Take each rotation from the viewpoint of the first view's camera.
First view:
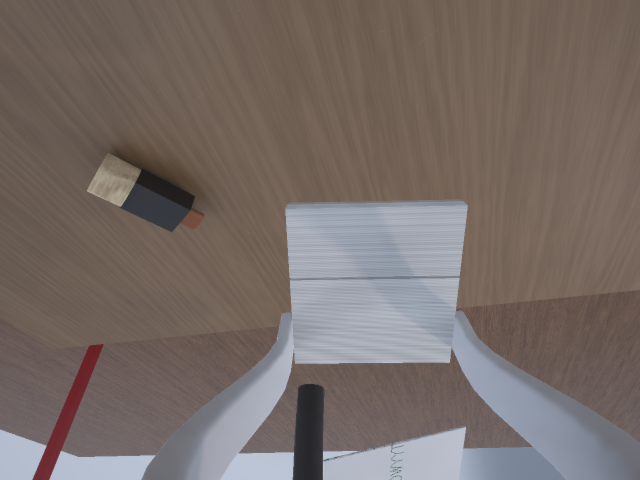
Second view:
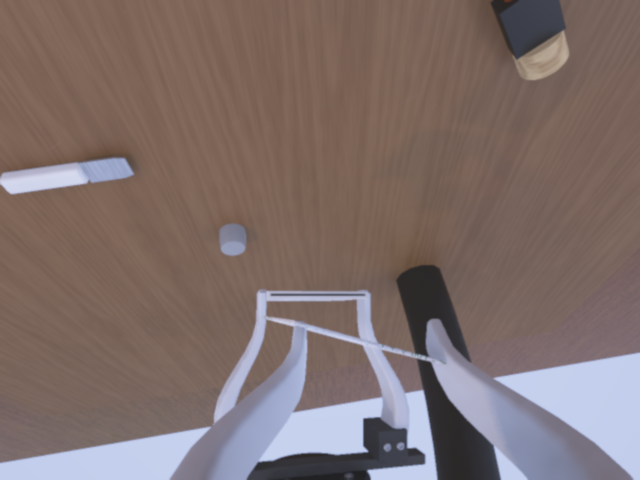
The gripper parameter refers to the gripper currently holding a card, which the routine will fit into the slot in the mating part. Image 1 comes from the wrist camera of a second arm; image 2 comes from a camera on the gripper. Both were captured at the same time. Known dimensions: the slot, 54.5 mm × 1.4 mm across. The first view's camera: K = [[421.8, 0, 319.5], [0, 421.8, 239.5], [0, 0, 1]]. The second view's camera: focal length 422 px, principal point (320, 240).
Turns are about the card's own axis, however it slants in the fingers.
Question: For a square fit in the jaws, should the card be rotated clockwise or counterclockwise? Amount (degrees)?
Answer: clockwise, 16 degrees
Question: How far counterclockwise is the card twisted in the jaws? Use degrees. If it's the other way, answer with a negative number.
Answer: 16
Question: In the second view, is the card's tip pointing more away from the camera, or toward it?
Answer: away
